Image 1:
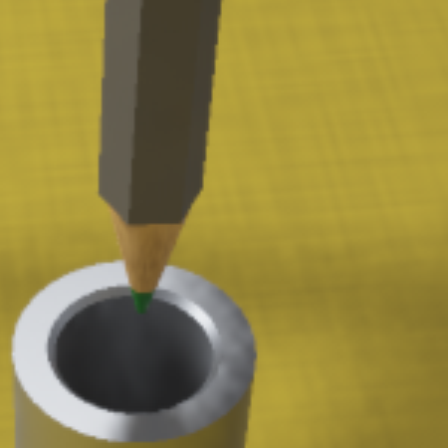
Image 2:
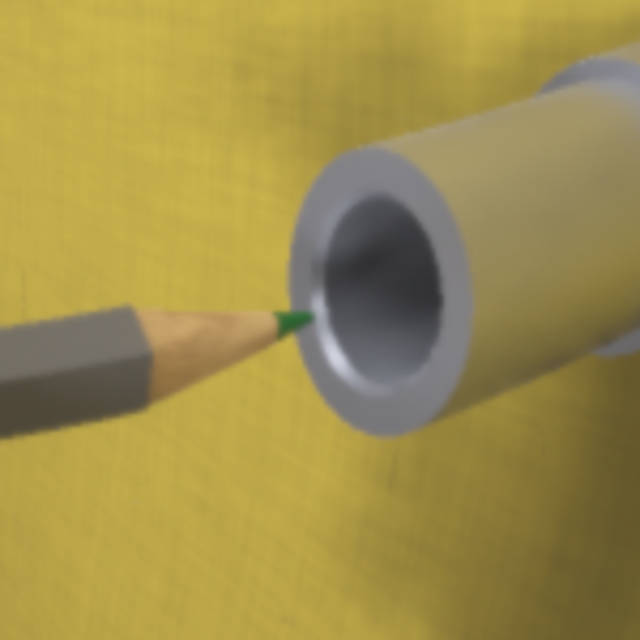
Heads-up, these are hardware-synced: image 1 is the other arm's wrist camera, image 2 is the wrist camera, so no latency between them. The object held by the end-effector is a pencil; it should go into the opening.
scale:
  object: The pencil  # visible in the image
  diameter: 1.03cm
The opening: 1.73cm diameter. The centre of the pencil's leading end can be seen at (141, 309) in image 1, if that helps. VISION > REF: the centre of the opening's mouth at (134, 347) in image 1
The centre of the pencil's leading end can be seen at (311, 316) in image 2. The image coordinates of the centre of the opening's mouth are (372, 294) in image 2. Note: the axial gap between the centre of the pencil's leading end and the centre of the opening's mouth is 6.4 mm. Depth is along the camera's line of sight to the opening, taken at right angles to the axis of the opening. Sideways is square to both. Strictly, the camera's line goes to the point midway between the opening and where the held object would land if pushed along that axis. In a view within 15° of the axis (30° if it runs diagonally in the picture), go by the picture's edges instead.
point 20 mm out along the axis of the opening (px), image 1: (140, 214)
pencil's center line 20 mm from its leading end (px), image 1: (151, 174)
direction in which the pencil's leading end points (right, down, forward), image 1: [0.00, 0.62, 0.79]
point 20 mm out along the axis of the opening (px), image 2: (178, 348)
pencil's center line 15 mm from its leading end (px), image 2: (157, 355)
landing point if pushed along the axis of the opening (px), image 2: (369, 299)
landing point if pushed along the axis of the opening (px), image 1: (139, 350)

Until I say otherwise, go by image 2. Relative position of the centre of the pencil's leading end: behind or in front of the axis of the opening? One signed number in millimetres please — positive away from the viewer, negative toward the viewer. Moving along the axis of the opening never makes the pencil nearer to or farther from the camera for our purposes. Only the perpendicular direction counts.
+0.6

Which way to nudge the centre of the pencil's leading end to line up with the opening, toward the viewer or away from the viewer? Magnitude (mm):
0.6 mm toward

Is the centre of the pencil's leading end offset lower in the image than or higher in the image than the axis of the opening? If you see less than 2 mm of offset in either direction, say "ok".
ok

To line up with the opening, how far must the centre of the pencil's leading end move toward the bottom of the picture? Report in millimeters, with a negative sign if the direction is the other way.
-0.3

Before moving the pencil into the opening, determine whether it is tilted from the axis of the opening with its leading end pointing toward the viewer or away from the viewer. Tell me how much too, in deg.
2° toward

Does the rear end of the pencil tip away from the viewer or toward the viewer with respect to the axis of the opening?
away
